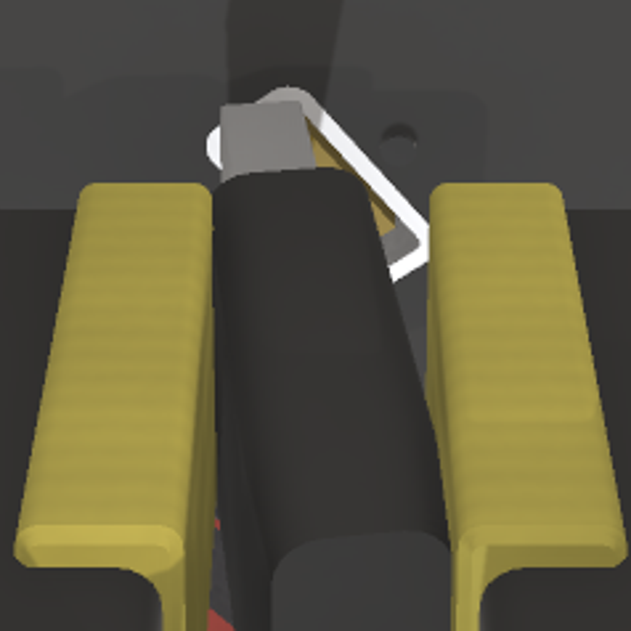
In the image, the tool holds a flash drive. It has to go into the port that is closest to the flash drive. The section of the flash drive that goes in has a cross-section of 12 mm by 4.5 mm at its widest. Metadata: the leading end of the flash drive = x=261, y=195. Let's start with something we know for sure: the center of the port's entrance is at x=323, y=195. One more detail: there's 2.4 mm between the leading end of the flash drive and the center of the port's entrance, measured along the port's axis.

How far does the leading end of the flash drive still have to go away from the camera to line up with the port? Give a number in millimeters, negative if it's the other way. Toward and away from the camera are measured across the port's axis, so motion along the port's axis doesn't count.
1.7
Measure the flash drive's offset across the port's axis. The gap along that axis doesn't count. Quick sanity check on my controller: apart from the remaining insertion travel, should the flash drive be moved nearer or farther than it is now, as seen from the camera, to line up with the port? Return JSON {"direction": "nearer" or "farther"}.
{"direction": "farther"}
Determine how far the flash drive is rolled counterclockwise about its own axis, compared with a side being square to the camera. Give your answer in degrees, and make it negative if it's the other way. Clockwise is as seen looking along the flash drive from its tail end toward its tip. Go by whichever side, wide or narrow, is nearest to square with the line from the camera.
-9
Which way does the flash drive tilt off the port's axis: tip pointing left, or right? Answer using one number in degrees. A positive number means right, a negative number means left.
-7
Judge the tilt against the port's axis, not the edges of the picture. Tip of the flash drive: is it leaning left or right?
Left.
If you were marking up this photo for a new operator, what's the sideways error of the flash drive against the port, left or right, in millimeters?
Left, 3.5 mm
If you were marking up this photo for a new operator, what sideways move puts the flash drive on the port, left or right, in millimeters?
Right, 3.5 mm
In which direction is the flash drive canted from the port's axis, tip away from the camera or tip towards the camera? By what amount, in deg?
4° away
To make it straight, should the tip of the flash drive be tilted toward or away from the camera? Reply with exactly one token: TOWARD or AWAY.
TOWARD
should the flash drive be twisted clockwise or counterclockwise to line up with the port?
counterclockwise
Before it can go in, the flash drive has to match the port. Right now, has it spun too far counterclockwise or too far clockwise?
clockwise
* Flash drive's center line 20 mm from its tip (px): x=307, y=427
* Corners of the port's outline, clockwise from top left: x=220, y=144, x=290, y=98, x=424, y=244, x=354, y=287
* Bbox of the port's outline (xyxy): [220, 98, 424, 287]
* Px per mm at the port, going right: 17.6
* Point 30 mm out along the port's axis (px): x=326, y=605
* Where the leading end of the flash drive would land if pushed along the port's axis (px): x=262, y=169
